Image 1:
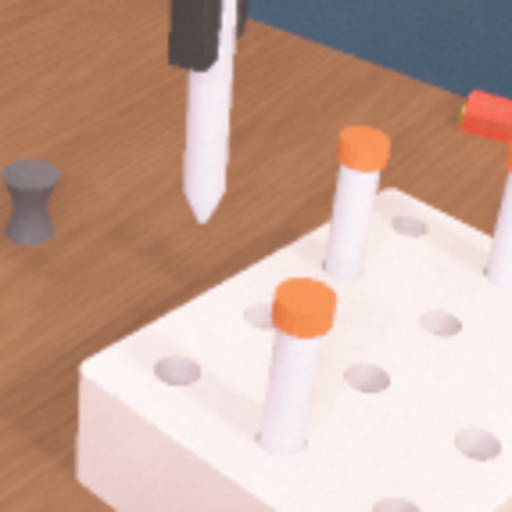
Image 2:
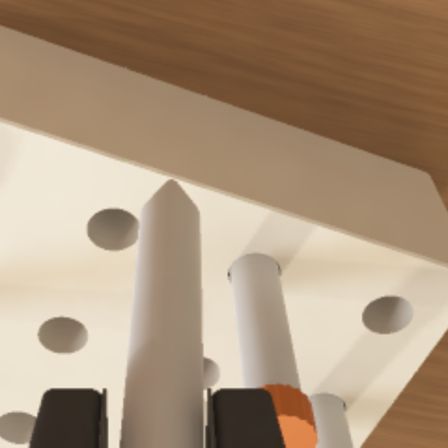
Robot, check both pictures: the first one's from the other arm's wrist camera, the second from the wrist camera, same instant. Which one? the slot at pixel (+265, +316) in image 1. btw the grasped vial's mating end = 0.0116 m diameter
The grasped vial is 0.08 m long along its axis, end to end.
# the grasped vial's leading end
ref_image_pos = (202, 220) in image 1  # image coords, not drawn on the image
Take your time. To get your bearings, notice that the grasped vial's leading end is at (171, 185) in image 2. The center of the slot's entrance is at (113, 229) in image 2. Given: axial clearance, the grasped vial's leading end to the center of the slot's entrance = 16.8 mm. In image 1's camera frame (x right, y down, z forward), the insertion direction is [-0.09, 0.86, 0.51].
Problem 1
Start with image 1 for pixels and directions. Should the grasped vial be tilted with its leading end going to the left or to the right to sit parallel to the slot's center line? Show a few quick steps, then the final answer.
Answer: Leading end at (202, 220)
30 mm back along its center line: (207, 128)
If it were straight, that would be at (211, 127)
The difference has a component of 4.2 px to the left
At about 3.66 px/mm, that's 4.2 / 3.66 = 1.1 mm
Its rear end leans asin(1.1 / 30) = 2° that way, so its leading end points to the right
Final answer: left
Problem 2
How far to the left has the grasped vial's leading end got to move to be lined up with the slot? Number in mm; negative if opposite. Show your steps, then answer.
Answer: Leading end at (202, 220), slot at (265, 316)
Gap along the axis ≈ 16.8 mm
Pushed straight in, it lands at (197, 268)
Its miss has a component of 73.5 px to the left
Scale that way ≈ 3.49 px/mm
Offset = 73.5 / 3.49 = 21.1 mm
Final answer: -21.1
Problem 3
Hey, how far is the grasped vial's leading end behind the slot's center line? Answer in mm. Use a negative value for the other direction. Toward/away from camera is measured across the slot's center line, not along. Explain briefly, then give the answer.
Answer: Image 1: leading end at (202, 220), slot at (265, 316)
Image 2: leading end at (171, 185), slot at (113, 229)
Let g be the gap along the axis, d the offset away from image 1's camera, and s the offset to the right in image 1
s ≈ -21.1 mm
In image 1 it looks 24.5 mm out along the axis: 0.8 g + 0.59 d + 0.02 s = 24.5
In image 2 it looks 11.0 mm across the axis (right is positive): 0.94 d + 0.34 s = 11.0
Solving: g = 16.9 mm, d = 19.3 mm
Final answer: 19.3
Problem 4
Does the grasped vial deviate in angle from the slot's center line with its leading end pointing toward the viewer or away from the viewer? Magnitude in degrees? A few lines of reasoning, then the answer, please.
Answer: If it were straight, the grasped vial would be seen about 58° from end-on
It's seen about 56° from end-on
Its rear end leans 58 - 56 = 2° toward the viewer, so its leading end points away from the viewer
Final answer: away, 2°
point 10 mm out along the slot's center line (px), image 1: (269, 287)
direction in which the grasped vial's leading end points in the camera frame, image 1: [-0.05, 0.85, 0.53]
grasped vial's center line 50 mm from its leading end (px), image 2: (164, 391)
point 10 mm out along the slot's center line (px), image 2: (111, 260)
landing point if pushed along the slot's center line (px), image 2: (169, 137)
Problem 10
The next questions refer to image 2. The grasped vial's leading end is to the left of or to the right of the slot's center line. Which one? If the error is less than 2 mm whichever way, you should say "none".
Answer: right
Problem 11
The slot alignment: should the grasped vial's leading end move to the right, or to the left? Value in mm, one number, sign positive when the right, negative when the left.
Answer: -12.2
